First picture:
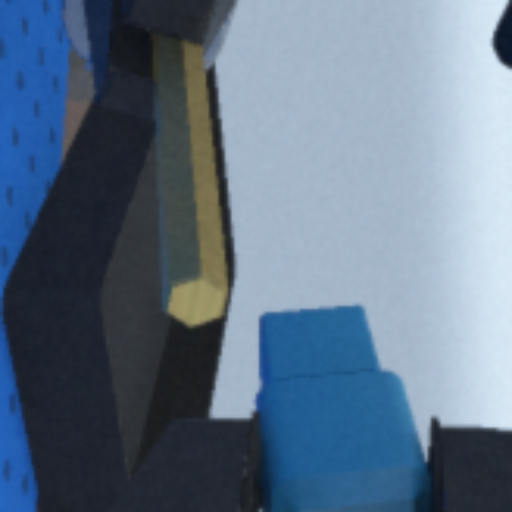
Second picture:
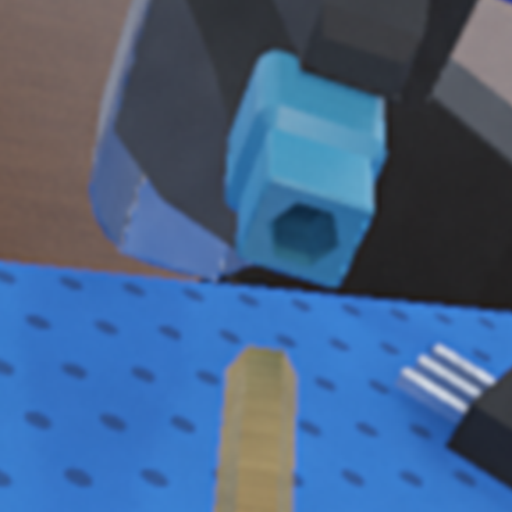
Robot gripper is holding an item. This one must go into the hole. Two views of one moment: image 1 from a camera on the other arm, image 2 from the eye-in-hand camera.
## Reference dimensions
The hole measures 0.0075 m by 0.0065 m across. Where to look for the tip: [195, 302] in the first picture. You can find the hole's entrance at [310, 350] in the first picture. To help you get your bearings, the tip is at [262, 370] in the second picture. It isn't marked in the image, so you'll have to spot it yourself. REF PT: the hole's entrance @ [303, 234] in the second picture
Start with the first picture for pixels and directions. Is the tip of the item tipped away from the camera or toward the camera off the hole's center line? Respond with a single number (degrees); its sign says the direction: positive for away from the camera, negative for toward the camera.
-1
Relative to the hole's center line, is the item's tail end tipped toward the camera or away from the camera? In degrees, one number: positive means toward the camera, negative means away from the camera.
-1
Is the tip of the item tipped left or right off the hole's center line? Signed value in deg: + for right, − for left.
-1
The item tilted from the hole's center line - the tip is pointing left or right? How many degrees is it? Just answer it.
left, 1°
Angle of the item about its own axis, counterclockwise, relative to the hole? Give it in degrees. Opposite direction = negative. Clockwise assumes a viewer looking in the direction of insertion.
12
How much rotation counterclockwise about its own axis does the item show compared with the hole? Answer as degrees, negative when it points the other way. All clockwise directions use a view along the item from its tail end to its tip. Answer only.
12
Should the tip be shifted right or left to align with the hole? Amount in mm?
right, 10.2 mm
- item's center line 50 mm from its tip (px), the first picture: [178, 65]
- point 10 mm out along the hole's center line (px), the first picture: [296, 284]
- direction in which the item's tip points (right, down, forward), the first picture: [0.11, 0.55, -0.83]
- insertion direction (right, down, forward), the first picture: [0.14, 0.57, -0.81]
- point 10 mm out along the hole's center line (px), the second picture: [302, 295]
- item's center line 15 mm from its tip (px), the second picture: [255, 469]
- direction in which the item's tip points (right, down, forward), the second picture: [0.08, -0.66, 0.75]
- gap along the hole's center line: 9.0 mm
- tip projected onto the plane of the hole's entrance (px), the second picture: [264, 315]
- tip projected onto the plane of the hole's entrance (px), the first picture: [202, 363]
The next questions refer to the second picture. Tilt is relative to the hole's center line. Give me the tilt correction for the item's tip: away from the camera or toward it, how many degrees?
Toward the camera, 2°
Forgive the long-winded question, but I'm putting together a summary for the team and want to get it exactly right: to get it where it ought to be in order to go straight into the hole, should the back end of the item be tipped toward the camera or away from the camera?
Away
